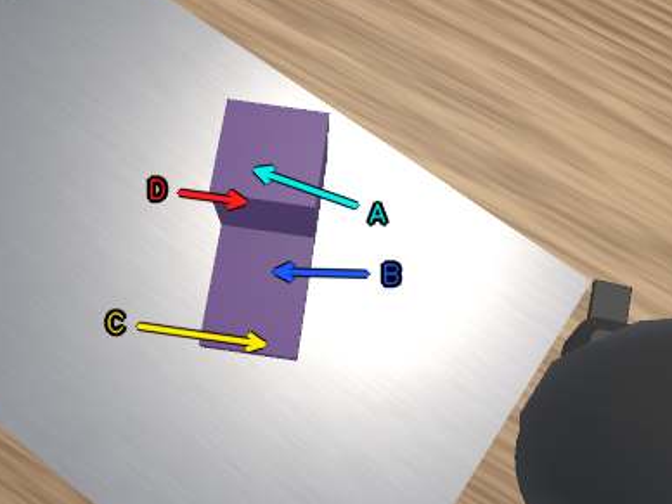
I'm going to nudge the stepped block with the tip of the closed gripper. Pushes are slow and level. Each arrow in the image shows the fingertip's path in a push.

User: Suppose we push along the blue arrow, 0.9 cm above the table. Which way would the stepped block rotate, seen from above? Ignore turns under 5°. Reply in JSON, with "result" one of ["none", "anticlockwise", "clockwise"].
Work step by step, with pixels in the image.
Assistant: The push goes from (366, 274) to (276, 271).
In the image, it goes mostly left.
The center of mass is at (270, 196). Projected to the push's height, it's at (272, 208).
The push's line passes below the center of mass.
Pushing left, below the center of mass, turns it clockwise.
Answer: {"result": "clockwise"}
